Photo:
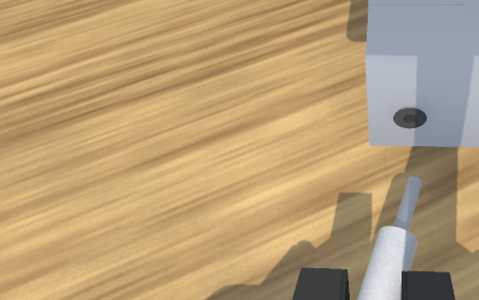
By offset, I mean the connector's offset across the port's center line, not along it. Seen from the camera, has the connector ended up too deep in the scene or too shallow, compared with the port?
Too deep

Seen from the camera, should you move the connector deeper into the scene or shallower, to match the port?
Shallower

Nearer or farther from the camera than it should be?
farther

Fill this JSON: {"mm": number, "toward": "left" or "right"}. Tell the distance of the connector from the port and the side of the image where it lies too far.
{"mm": 1, "toward": "right"}

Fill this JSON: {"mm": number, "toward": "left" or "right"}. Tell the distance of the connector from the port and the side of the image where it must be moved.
{"mm": 1, "toward": "left"}

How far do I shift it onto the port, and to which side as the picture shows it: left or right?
1 mm to the left

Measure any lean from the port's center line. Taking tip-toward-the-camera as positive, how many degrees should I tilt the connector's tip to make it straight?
2 degrees

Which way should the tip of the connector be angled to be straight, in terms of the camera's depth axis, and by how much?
Toward the camera, 2°

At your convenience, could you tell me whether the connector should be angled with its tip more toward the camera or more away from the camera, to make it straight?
Toward

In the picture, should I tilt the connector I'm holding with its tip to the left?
Yes

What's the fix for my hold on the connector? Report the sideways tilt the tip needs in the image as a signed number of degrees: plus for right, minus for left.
-15°
